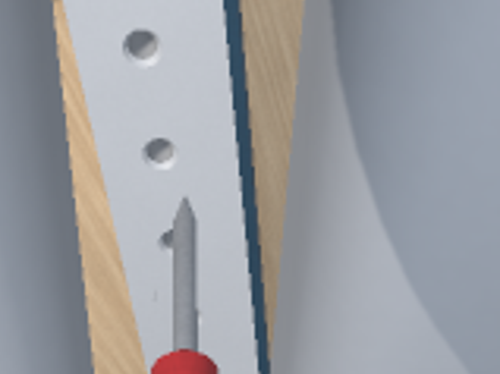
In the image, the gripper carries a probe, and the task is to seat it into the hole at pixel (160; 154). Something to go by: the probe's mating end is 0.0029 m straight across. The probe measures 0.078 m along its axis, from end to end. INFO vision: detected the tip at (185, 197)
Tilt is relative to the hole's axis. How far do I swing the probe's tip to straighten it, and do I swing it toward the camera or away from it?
2.5°, away from the camera

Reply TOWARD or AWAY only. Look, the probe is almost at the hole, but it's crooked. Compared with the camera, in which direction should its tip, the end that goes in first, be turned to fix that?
AWAY

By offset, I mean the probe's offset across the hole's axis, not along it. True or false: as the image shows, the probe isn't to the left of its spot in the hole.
True

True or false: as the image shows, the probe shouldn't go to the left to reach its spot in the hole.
False

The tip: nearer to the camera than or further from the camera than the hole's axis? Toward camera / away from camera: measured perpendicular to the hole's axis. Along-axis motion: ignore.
nearer

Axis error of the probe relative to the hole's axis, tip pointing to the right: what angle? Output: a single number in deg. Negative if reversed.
2.4

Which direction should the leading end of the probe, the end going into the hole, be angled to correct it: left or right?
left

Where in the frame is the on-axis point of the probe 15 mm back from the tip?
(185, 285)

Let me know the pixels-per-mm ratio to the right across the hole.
7.2

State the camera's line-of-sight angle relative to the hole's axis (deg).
36.5

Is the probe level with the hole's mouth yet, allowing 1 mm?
no

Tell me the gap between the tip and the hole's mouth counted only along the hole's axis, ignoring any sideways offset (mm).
17

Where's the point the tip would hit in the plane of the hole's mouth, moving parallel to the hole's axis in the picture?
(179, 111)
